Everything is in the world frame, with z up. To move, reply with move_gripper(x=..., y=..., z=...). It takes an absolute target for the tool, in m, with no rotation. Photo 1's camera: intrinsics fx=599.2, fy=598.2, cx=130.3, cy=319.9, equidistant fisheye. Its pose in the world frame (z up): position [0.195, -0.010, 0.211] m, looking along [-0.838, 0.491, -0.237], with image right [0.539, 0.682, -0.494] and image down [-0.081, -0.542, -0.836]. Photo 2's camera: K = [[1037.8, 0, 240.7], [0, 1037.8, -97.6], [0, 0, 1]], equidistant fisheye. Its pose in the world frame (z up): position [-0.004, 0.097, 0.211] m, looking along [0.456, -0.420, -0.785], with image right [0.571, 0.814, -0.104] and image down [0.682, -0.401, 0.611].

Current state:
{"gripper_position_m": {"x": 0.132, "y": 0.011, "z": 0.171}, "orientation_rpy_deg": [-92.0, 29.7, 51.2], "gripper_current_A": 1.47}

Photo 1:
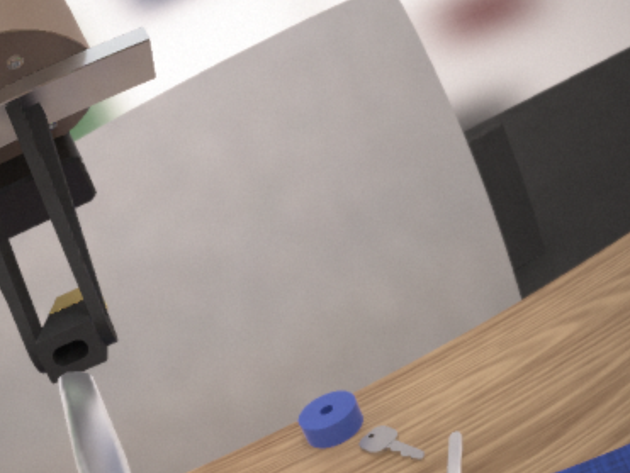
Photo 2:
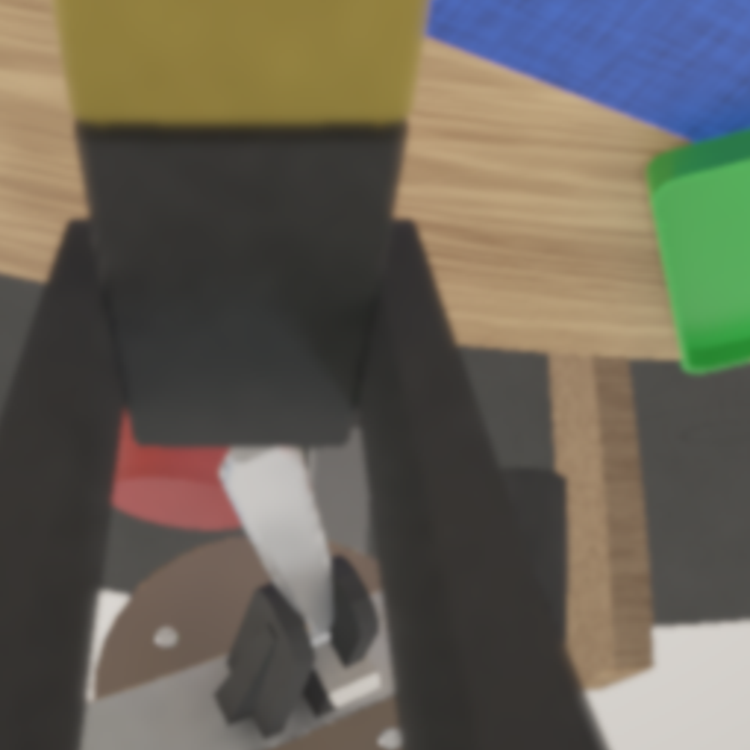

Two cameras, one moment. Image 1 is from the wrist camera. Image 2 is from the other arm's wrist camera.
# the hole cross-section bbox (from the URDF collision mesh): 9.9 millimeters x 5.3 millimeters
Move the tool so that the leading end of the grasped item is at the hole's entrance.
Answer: move_gripper(x=0.118, y=0.020, z=0.172)
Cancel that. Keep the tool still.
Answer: move_gripper(x=0.132, y=0.011, z=0.171)
